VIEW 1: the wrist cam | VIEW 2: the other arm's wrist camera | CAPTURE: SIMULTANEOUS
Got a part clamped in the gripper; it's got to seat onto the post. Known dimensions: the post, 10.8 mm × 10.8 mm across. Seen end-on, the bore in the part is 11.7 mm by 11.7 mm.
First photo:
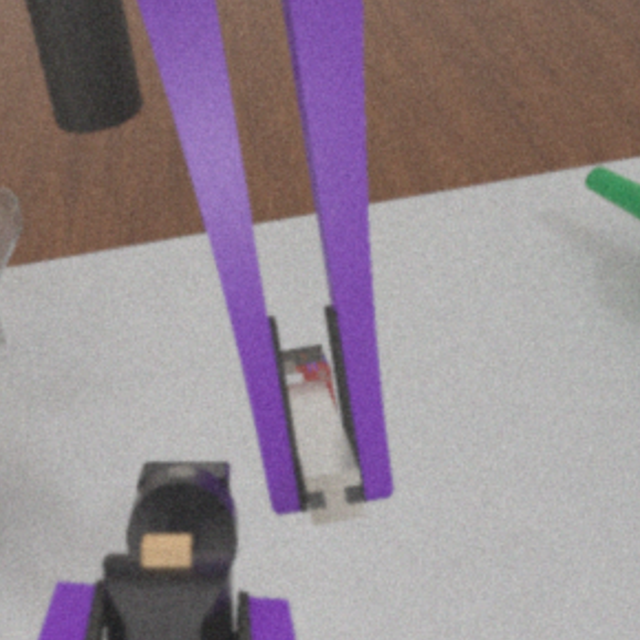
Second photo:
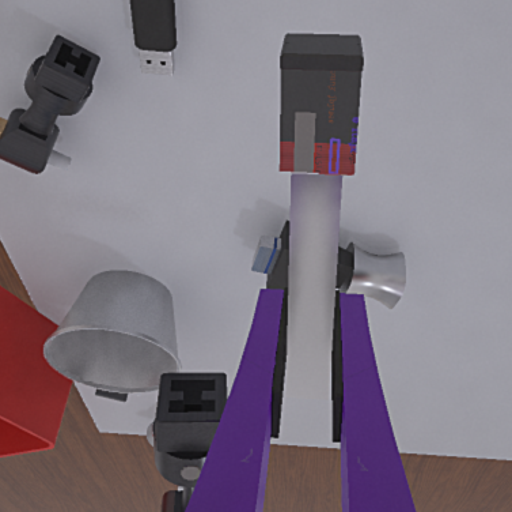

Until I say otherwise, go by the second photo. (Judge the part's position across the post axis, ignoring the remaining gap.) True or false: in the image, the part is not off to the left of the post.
False
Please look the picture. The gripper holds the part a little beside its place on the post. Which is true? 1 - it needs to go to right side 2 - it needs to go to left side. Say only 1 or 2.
1
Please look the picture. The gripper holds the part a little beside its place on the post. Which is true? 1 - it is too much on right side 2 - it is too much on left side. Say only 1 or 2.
2
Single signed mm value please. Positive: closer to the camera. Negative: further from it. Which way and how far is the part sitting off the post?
1
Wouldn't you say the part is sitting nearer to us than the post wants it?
Yes
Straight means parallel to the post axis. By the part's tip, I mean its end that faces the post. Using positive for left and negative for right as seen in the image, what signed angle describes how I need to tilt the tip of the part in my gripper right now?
2°
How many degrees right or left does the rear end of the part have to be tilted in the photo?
2° right.
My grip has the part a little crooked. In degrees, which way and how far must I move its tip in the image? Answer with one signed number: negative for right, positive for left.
2°
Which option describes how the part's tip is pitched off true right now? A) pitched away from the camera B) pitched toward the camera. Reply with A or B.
A
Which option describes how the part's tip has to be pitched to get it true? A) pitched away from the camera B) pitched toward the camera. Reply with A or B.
B
